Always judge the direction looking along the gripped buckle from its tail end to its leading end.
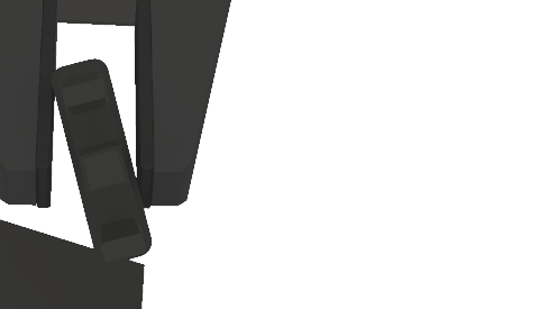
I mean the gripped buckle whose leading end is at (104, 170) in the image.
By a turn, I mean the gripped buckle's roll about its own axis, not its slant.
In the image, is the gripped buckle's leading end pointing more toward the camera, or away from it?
toward
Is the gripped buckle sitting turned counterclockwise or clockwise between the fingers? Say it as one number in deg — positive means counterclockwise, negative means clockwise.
-15
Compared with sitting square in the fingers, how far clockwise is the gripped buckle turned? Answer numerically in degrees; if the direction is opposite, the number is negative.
15
